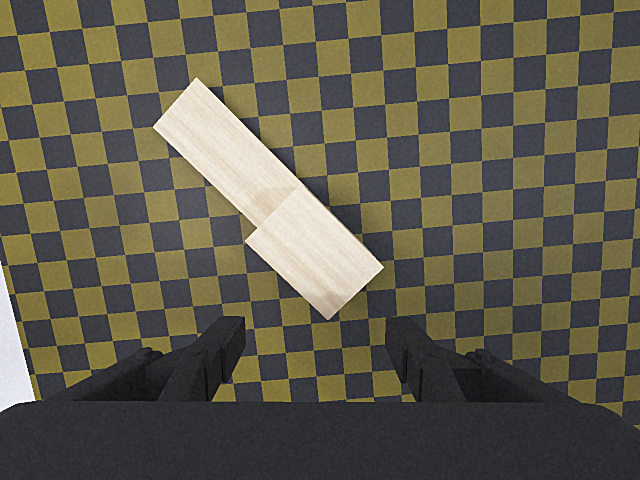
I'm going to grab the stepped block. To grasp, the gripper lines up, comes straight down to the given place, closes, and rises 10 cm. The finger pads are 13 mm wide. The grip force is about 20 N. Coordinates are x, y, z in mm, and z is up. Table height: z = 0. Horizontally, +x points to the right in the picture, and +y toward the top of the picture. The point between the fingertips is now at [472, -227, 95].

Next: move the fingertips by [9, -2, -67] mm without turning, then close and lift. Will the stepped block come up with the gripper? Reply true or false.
false

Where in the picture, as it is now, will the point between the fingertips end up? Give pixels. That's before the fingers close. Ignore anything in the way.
[331, 287]

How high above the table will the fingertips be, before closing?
28 mm

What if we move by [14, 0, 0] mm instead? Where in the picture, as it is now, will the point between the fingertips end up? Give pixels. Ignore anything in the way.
[347, 332]

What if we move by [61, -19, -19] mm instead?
[439, 351]

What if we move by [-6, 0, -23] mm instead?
[304, 310]

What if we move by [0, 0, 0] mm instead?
[315, 331]
